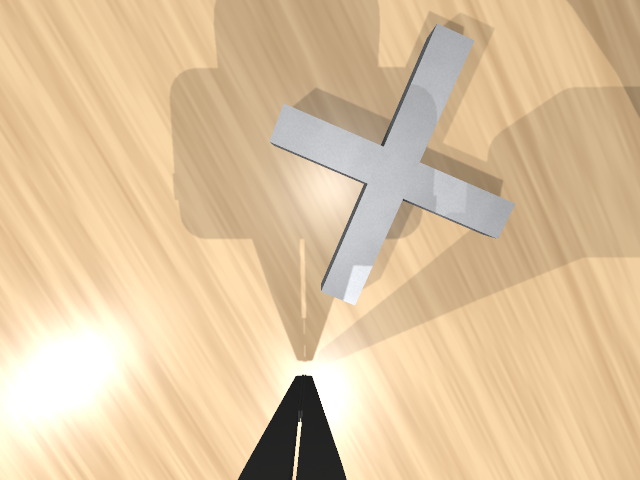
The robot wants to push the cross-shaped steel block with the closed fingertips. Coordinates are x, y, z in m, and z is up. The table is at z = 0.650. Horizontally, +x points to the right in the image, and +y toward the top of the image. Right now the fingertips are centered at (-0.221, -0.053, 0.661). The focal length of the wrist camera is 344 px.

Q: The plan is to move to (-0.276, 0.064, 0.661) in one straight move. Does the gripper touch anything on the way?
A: No.

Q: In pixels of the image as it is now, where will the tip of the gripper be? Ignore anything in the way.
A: (187, 149)
